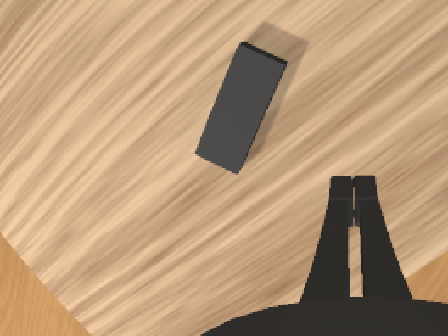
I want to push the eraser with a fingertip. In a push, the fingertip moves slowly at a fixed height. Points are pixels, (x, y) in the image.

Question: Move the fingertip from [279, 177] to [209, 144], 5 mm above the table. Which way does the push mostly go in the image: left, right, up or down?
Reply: left

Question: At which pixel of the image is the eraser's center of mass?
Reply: [240, 108]

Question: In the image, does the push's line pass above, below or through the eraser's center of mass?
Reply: Below it

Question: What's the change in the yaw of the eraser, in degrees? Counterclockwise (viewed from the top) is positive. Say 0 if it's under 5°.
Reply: -38
